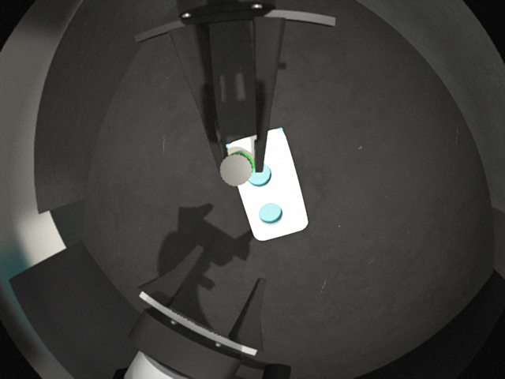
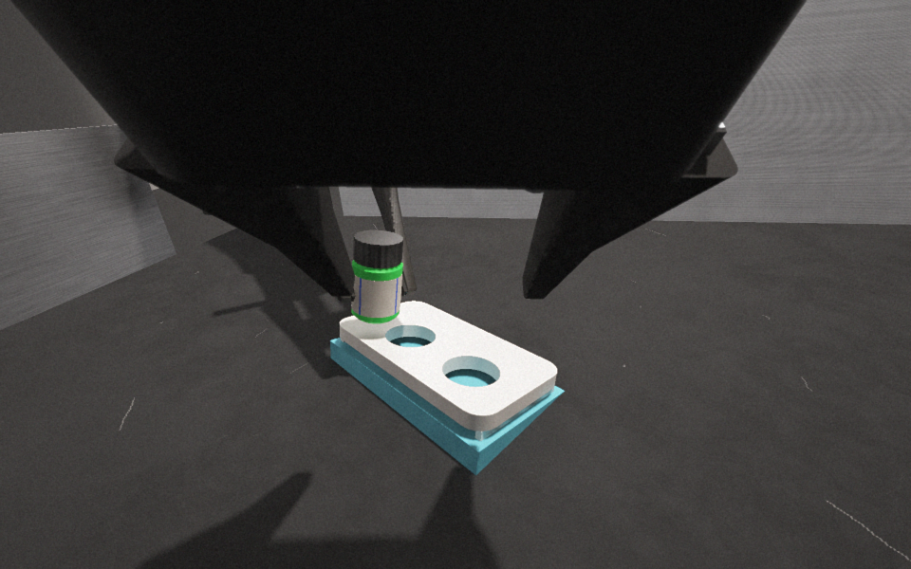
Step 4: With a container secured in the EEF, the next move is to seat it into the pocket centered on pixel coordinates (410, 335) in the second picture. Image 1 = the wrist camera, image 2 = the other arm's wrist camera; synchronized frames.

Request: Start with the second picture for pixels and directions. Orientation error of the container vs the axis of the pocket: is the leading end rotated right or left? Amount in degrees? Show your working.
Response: Leading end at (375, 313)
30 mm back along its center line: (377, 262)
If it were straight, that would be at (376, 260)
The difference has a component of 1.9 px right
At about 1.98 px/mm, that's 1.9 / 1.98 = 1.0 mm
Its tail end leans asin(1.0 / 30) = 2° that way, so its leading end points left
Answer: Left, 2°
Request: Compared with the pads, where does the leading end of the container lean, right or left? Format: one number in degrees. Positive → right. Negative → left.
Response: 0
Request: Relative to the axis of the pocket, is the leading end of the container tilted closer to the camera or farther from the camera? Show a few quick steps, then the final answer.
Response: Leading end at (375, 313)
30 mm back along its center line: (377, 262)
If it were straight, that would be at (376, 260)
The difference has a component of 1.4 px closer to the camera
At about 0.54 px/mm, that's 1.4 / 0.54 = 2.6 mm
Its tail end leans asin(2.6 / 30) = 5° that way, so its leading end points farther from the camera
Answer: Farther
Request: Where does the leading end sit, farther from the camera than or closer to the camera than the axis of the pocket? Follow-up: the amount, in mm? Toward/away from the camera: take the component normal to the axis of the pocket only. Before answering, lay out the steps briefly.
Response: Leading end at (375, 313), pocket at (410, 335)
Gap along the axis ≈ 9.8 mm
Pushed straight in, it lands at (375, 330)
Its miss has a component of 5.1 px farther from the camera
Scale that way ≈ 0.81 px/mm
Offset = 5.1 / 0.81 = 6.3 mm
Answer: Farther, 6.3 mm
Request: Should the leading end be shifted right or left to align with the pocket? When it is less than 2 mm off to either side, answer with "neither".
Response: Right
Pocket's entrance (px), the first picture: (258, 174)
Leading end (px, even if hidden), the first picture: (242, 163)
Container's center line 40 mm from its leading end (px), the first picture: (236, 169)
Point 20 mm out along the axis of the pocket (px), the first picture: (258, 176)
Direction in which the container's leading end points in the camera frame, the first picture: [0.07, -0.25, 0.96]
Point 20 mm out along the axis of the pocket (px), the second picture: (412, 301)
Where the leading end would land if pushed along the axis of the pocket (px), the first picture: (243, 162)
